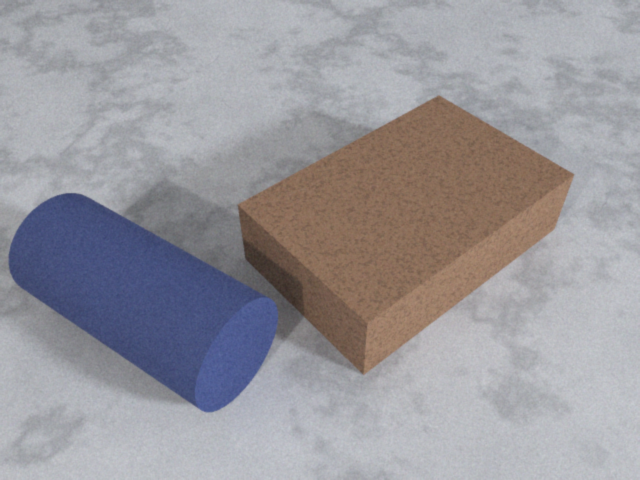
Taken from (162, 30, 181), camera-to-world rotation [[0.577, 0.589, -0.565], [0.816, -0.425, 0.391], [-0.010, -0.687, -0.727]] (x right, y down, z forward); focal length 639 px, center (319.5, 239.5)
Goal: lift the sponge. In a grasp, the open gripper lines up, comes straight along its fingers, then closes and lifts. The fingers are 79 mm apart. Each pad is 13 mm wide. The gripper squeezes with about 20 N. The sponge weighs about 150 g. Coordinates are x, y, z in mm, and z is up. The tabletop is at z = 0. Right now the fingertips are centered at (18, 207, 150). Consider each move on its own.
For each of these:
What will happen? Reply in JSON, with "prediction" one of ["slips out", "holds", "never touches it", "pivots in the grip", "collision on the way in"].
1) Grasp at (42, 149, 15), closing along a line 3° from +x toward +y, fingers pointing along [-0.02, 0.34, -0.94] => {"prediction": "holds"}
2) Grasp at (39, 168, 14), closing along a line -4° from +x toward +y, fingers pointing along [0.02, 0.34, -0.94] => {"prediction": "holds"}
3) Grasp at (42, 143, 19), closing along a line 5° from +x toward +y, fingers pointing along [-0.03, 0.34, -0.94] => {"prediction": "holds"}
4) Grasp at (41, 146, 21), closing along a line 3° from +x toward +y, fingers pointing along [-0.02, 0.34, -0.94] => {"prediction": "holds"}
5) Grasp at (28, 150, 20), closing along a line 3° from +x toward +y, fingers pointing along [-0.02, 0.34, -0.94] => {"prediction": "collision on the way in"}
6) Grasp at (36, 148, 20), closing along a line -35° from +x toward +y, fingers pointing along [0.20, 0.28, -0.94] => {"prediction": "collision on the way in"}
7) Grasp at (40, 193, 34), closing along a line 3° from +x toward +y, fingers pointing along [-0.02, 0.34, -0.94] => {"prediction": "never touches it"}
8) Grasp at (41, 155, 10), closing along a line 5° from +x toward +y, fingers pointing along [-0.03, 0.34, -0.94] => {"prediction": "holds"}
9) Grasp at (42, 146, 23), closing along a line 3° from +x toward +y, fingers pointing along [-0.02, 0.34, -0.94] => {"prediction": "holds"}
